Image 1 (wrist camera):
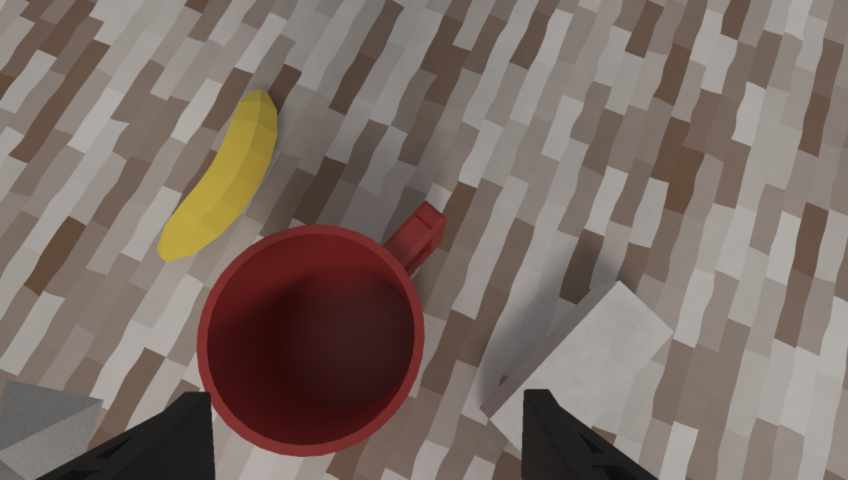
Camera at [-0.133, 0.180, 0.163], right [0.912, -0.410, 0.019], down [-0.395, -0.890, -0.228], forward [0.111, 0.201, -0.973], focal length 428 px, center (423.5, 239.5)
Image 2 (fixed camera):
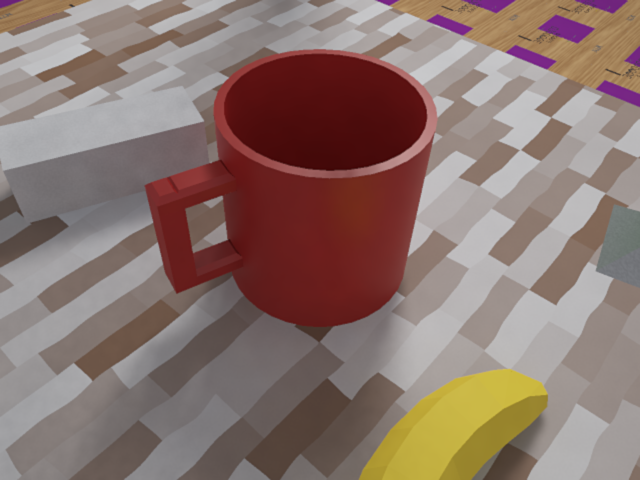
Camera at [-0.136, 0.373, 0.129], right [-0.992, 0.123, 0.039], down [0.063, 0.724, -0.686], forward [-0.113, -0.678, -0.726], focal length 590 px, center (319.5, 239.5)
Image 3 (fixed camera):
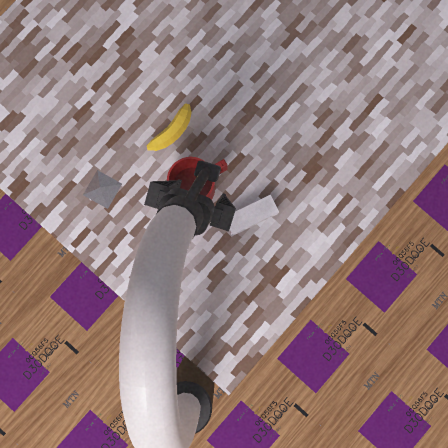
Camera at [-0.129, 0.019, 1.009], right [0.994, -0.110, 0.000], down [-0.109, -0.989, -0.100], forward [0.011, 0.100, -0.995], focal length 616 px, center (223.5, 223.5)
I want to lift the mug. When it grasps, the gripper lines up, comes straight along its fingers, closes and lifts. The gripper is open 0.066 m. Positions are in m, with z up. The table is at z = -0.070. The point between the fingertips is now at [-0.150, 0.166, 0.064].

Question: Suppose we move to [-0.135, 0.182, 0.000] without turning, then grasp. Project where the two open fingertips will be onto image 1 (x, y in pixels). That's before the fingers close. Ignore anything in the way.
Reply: [318, 337] and [496, 336]

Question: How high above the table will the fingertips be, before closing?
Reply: 0.070 m

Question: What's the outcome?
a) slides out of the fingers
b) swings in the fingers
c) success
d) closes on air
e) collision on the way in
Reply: c
